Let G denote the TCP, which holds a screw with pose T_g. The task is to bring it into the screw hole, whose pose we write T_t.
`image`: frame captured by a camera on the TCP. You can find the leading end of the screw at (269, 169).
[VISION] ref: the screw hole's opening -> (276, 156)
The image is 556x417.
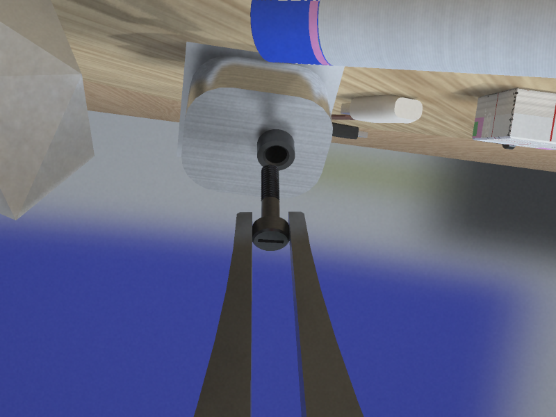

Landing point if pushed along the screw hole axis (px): (269, 151)
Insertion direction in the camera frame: [-0.02, -0.67, 0.74]
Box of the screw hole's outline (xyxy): [265, 147, 287, 164]
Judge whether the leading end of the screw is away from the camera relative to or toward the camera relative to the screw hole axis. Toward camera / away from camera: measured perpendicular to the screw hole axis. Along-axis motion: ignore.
Toward
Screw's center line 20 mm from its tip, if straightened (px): (271, 219)
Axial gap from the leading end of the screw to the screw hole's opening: 0.8 cm
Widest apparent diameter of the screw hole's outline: 22 px
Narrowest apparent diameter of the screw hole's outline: 17 px
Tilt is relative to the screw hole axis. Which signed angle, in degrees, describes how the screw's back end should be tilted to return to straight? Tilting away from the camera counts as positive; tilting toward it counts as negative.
-8°
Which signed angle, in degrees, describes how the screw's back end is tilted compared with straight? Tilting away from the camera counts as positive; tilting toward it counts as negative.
+8°
